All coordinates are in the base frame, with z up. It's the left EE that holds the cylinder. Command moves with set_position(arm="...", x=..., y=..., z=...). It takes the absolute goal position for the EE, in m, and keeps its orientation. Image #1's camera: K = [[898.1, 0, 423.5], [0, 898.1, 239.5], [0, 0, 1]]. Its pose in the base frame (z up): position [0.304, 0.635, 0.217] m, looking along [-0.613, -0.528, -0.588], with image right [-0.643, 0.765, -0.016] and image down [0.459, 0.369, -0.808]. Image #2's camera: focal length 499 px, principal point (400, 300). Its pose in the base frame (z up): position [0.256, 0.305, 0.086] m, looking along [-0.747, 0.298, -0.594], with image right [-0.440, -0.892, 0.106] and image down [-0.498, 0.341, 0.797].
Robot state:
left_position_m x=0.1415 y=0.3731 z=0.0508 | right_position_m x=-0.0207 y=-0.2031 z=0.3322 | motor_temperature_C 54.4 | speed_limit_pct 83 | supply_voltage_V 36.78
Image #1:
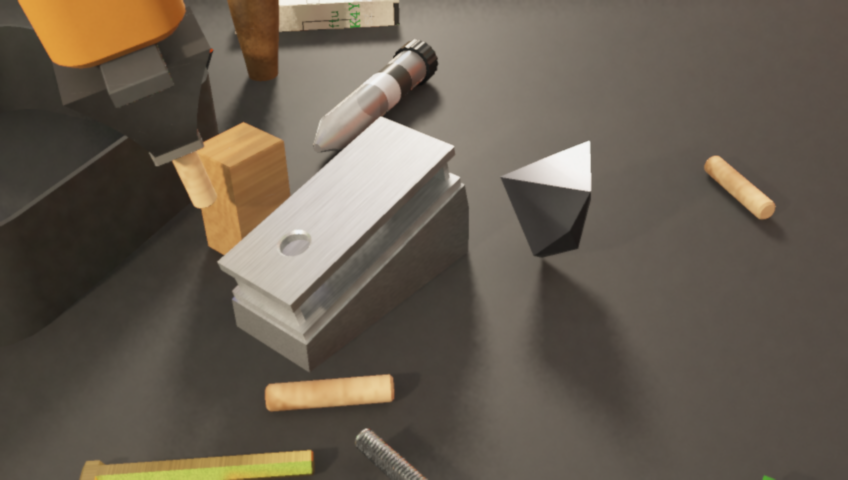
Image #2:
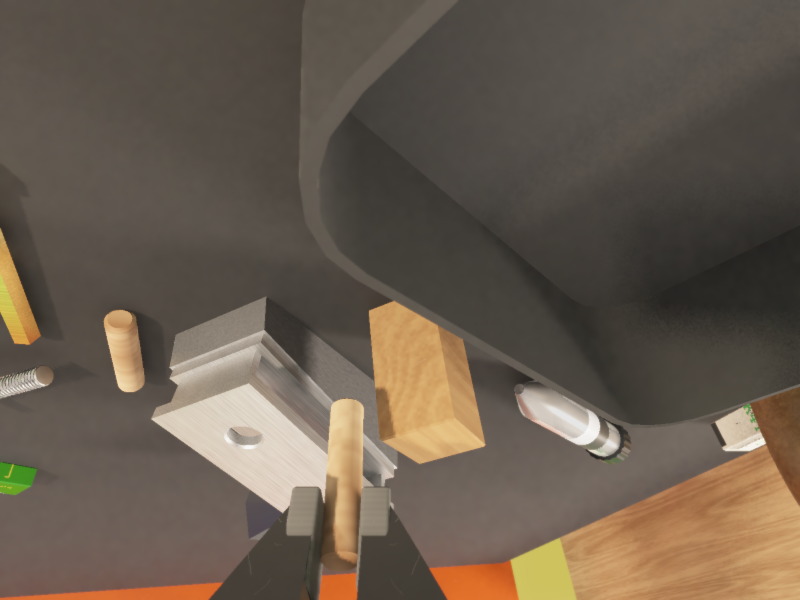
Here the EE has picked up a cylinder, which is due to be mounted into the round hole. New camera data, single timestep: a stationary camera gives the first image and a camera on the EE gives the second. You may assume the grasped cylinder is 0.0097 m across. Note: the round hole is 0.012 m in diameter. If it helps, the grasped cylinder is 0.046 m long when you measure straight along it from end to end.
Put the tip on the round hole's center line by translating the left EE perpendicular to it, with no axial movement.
set_position(arm="left", x=0.1370, y=0.4174, z=0.0519)
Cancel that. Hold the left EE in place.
set_position(arm="left", x=0.1415, y=0.3731, z=0.0508)
